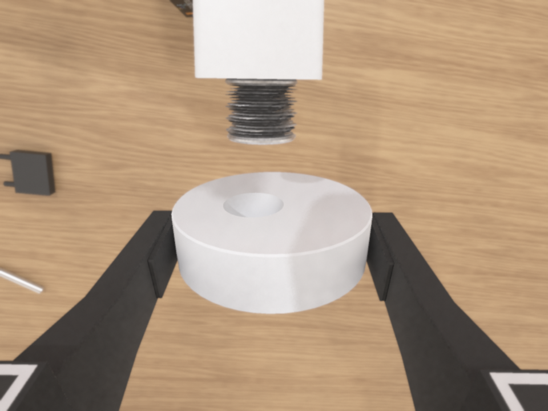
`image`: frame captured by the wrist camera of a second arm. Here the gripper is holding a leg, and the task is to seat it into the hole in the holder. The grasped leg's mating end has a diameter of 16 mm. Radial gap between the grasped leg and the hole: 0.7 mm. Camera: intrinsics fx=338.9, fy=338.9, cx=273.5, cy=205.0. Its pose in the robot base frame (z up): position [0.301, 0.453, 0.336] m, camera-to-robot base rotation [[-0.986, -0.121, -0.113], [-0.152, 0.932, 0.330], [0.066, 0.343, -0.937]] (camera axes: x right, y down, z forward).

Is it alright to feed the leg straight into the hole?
No. Tilt the leg's tail end 3.5° towards the camera, pivoting on its tip. Move the leg 2.4 mm left and 13.1 mm away from the camera. Then guide it straight in.
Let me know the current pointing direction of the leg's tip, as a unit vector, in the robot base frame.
[-0.14, 0.99, -0.01]
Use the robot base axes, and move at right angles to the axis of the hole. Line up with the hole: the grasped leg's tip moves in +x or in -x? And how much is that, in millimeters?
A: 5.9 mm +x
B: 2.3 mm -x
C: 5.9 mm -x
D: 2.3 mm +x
D
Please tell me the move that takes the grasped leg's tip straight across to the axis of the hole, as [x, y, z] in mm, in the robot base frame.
[2.3, -0.6, -13.1]
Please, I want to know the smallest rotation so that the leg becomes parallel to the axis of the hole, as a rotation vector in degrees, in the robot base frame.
[-3, 0, 1]
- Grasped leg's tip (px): (261, 138)
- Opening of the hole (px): (253, 204)
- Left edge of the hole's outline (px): (223, 204)
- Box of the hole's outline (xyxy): [223, 192, 283, 217]
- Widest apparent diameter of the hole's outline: 60 px
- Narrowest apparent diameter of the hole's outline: 25 px
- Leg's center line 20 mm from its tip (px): (261, 40)
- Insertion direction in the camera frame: [0.00, 0.91, 0.41]
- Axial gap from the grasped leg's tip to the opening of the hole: 22.0 mm
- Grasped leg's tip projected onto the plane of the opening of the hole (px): (262, 225)
